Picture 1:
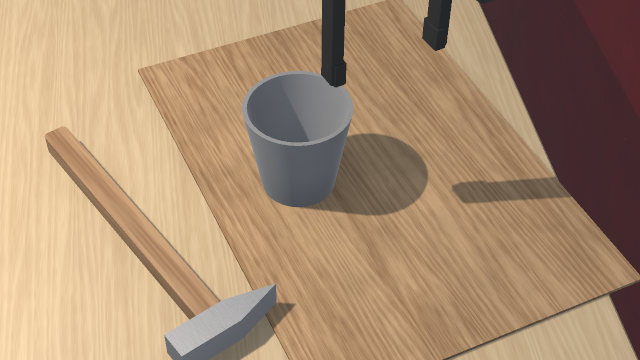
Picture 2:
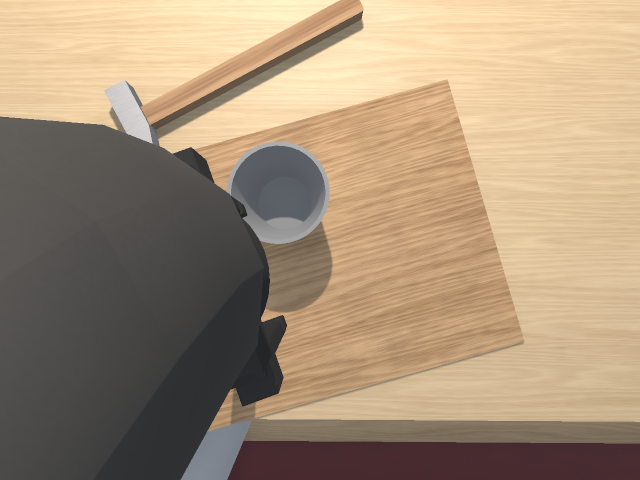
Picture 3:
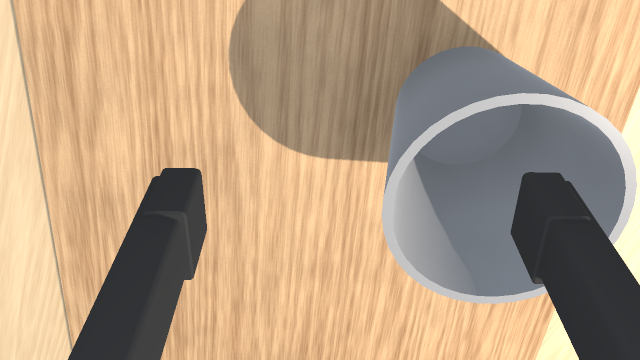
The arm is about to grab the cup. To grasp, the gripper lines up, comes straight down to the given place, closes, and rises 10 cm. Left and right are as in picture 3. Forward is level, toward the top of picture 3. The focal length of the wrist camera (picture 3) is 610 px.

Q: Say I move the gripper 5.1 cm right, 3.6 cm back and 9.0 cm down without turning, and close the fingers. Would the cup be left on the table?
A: Yes

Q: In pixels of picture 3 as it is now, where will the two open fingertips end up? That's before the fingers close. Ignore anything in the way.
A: (380, 152) and (568, 154)
